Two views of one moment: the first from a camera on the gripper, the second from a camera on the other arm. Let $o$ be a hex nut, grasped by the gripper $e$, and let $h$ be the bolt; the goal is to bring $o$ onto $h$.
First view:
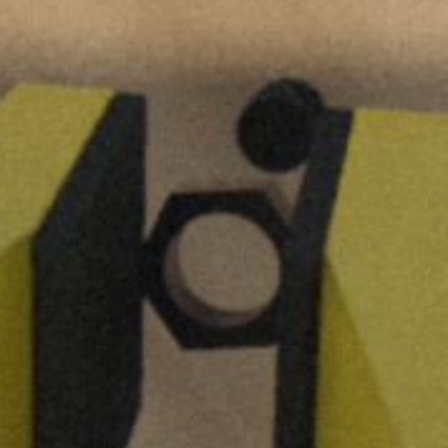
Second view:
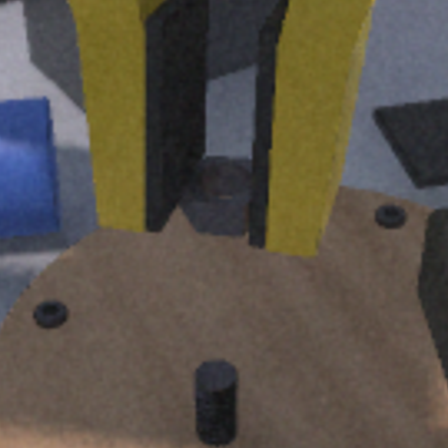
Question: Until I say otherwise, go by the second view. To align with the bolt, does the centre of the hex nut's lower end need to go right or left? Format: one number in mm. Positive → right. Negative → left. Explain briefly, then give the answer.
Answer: Leading end at (224, 212), bolt at (216, 373)
Gap along the axis ≈ 23.9 mm
Pushed straight on, it lands at (225, 349)
Its miss has a component of 9.5 px right
Scale that way ≈ 7.36 px/mm
Offset = 9.5 / 7.36 = 1.3 mm
Answer: -1.3
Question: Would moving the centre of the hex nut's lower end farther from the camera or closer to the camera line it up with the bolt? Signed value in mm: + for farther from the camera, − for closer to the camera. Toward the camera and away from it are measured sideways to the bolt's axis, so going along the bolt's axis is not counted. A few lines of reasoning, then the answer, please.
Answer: Leading end at (224, 212), bolt at (216, 373)
Gap along the axis ≈ 23.9 mm
Pushed straight on, it lands at (225, 349)
Its miss has a component of 24.2 px farther from the camera
Scale that way ≈ 5.32 px/mm
Offset = 24.2 / 5.32 = 4.5 mm
Answer: -4.5
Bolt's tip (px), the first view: (275, 133)
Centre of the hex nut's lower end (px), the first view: (233, 256)
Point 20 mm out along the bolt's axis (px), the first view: (246, 172)
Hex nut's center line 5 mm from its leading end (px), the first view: (222, 270)
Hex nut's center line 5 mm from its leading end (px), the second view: (225, 180)
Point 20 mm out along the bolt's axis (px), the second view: (214, 260)
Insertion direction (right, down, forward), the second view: [0.04, 0.79, 0.61]
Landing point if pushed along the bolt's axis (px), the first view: (270, 199)
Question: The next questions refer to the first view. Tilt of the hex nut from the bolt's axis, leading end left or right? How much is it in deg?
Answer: Right, 2°
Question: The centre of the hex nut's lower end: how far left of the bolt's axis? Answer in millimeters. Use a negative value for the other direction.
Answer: 0.5
